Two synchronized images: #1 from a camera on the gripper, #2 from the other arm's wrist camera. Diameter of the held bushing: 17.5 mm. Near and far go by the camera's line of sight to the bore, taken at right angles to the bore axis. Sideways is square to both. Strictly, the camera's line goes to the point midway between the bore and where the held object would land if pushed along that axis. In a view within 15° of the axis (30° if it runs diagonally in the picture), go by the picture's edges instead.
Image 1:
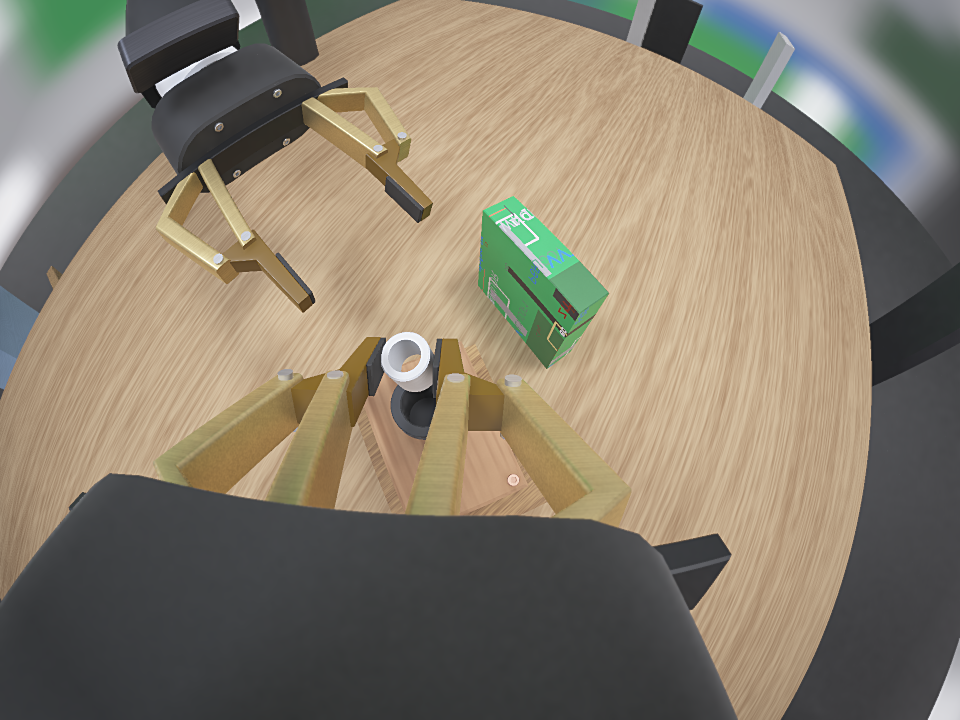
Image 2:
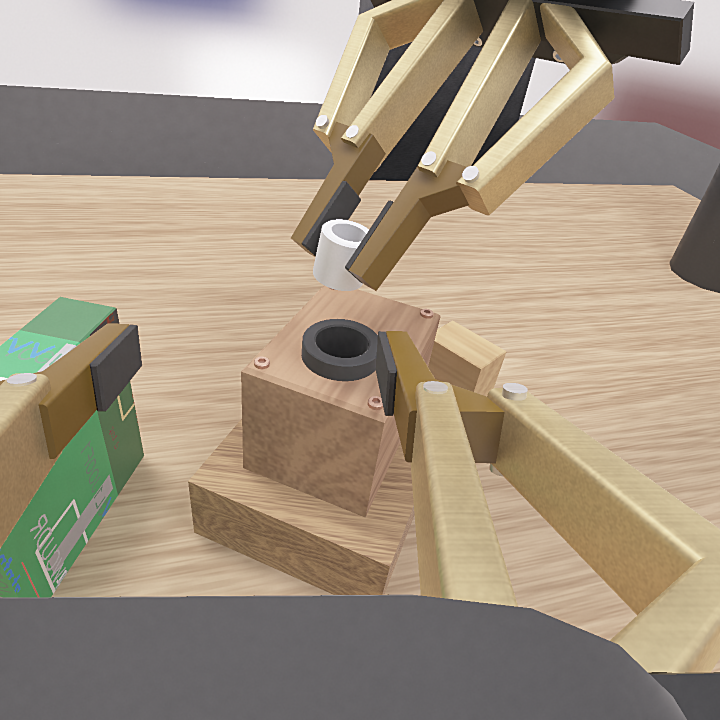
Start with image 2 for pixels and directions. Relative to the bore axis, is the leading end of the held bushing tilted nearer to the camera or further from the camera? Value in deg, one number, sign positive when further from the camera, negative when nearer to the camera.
2

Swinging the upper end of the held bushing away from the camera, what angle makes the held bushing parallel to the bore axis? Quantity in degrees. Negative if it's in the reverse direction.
2

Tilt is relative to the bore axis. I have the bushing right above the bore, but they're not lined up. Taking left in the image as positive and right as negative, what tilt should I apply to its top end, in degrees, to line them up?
7°

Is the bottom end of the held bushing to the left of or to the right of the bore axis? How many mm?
4.1 mm left

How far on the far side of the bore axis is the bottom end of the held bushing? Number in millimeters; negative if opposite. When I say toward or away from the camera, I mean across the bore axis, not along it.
-4.3

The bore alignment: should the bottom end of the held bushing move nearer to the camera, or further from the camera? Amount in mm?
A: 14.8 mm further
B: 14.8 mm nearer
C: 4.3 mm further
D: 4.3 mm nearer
C
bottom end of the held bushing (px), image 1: [416, 369]
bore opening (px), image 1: [423, 403]
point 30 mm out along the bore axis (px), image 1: [415, 384]
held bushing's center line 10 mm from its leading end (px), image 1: [409, 361]
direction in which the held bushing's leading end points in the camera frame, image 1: [0.08, 0.30, 0.95]
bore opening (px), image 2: [342, 340]
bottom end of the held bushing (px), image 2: [338, 276]
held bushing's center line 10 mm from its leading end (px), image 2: [344, 250]
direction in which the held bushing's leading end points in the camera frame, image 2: [-0.23, 0.74, 0.63]
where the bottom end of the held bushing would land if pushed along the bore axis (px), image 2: [330, 346]
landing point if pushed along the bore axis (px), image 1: [424, 391]

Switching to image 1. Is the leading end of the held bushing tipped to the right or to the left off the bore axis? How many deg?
7° right
